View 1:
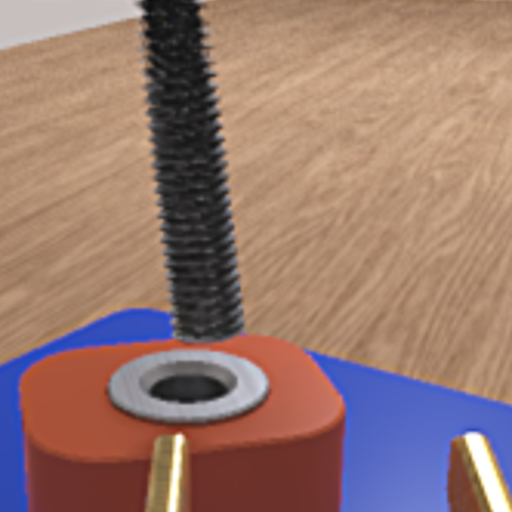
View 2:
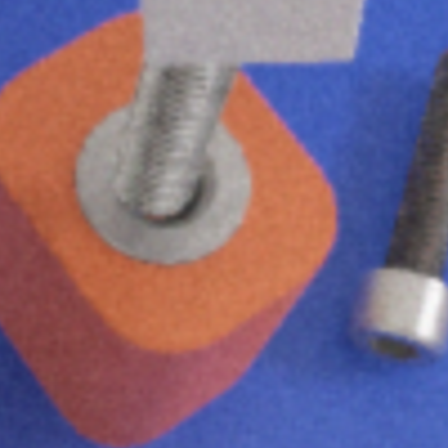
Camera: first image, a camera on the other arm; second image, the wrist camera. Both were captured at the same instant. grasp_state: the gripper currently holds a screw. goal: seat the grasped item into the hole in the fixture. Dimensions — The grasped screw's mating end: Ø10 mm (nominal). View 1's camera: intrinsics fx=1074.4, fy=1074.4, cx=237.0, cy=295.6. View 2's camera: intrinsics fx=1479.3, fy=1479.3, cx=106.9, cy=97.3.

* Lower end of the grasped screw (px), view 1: (209, 332)
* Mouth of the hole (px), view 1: (188, 381)
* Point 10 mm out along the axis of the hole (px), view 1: (187, 313)
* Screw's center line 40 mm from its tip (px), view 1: (172, 19)
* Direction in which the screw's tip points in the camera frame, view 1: [0.10, 0.96, 0.27]
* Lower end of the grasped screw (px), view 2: (151, 182)
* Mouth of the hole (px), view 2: (163, 177)
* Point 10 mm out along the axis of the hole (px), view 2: (175, 146)
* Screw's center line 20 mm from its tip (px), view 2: (181, 91)
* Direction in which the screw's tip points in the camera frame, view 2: [-0.14, 0.54, 0.83]
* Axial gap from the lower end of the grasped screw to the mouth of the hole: 8.9 mm
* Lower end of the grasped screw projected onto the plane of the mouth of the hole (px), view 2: (142, 209)
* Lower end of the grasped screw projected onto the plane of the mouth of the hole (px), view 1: (209, 394)
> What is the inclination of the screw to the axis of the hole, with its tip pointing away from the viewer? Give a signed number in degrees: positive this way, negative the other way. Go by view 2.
-8
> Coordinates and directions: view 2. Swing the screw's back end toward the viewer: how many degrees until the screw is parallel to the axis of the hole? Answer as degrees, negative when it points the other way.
+8
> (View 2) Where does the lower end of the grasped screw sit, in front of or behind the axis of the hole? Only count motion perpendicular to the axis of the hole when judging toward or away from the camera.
In front
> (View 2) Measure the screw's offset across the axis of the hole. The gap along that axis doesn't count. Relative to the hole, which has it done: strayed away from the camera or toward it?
toward
